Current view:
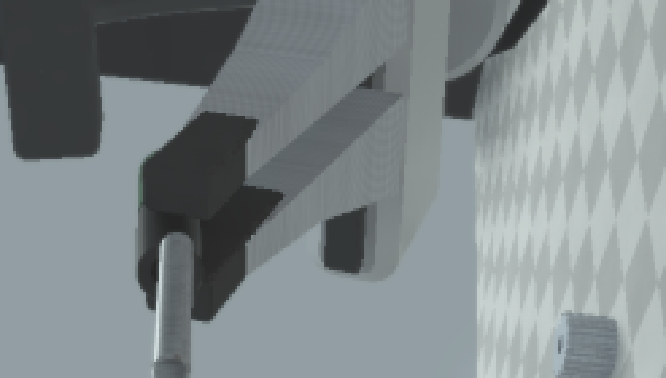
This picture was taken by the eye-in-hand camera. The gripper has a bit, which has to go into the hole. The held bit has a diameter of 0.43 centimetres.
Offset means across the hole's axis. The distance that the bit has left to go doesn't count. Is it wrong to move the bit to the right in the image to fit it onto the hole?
Yes
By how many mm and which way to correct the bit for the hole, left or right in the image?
1.2 mm left
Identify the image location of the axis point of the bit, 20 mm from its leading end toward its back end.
(173, 321)
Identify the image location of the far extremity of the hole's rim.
(170, 290)
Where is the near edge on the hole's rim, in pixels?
(169, 258)
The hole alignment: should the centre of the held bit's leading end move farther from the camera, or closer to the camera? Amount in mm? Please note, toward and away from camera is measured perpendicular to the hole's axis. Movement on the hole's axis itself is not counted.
14.7 mm farther
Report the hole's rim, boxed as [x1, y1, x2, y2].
[151, 258, 188, 290]
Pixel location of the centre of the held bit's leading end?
(177, 245)
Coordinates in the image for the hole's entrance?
(169, 274)
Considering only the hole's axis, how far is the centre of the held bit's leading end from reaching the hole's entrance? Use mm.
18.8 mm
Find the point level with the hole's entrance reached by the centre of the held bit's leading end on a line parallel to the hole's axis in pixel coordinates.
(174, 186)
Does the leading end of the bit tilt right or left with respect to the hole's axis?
Right
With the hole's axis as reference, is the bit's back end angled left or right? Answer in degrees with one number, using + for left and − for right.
2
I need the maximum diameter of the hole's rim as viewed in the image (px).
37
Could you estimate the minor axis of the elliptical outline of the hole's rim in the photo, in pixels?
32
